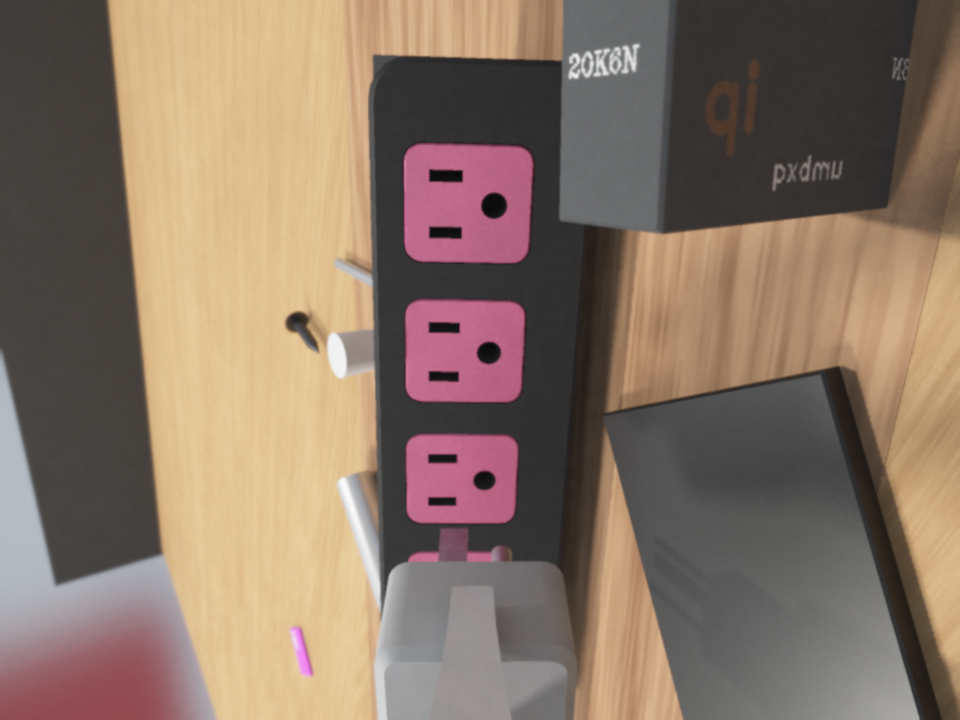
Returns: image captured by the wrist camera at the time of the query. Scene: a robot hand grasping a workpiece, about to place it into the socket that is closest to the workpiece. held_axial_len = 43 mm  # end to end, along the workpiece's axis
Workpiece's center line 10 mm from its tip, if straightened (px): (478, 579)
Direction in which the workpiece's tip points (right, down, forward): [0.00, -0.39, 0.92]

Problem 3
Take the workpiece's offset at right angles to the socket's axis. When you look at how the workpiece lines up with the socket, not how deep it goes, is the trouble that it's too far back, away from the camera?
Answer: Yes

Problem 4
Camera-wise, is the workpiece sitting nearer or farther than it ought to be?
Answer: farther
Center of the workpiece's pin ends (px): (476, 552)

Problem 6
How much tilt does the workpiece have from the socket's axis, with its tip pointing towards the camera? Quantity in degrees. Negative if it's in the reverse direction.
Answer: 2
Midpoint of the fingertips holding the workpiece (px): (473, 655)
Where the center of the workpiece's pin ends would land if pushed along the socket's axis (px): (473, 500)
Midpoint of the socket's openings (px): (462, 480)
